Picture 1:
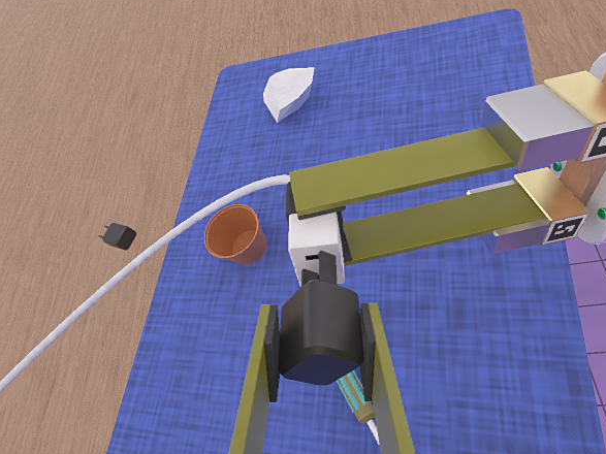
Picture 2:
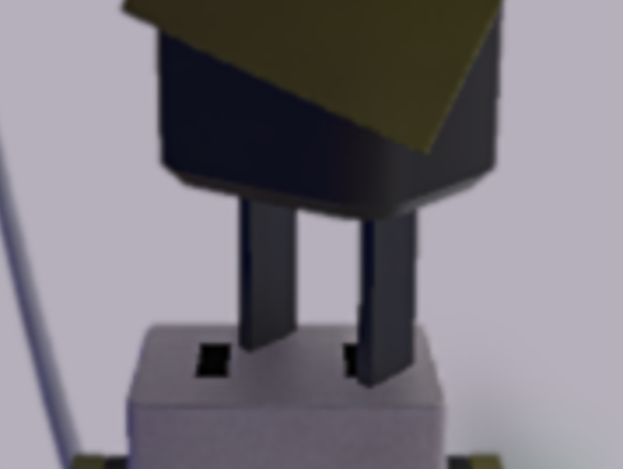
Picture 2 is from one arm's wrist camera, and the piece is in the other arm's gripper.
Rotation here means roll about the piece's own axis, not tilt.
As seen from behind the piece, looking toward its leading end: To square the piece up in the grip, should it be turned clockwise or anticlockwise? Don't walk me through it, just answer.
Anticlockwise
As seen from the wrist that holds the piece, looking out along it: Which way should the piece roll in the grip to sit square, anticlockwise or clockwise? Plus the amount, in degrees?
Anticlockwise, 30.9°
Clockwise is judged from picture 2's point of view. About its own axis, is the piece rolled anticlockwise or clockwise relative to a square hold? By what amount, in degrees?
Clockwise, 30.9°
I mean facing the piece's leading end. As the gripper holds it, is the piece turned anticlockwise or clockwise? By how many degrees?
Anticlockwise, 30.9°
